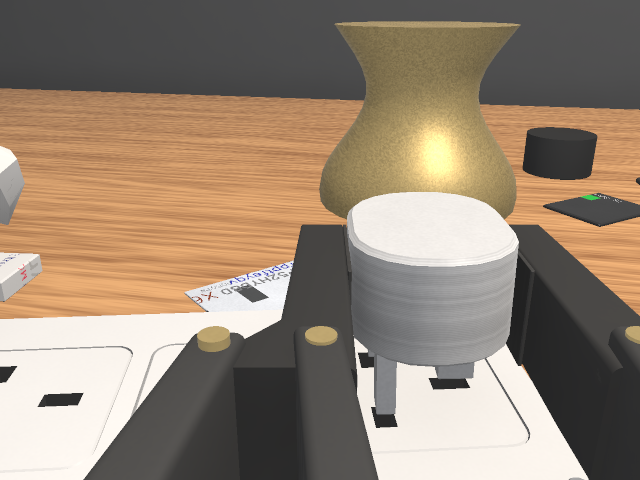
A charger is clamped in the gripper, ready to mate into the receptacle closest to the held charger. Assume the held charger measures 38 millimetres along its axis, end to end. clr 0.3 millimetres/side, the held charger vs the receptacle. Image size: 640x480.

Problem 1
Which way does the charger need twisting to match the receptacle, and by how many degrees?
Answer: Counterclockwise, 4°
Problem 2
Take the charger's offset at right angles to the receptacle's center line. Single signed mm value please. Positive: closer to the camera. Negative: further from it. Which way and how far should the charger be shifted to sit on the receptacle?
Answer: 1
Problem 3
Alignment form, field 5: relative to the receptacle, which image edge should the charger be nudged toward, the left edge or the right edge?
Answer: Left edge
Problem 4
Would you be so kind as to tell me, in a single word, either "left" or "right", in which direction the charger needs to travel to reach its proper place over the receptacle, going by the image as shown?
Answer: left
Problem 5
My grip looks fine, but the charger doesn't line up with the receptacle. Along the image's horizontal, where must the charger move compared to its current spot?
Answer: To the left of it.
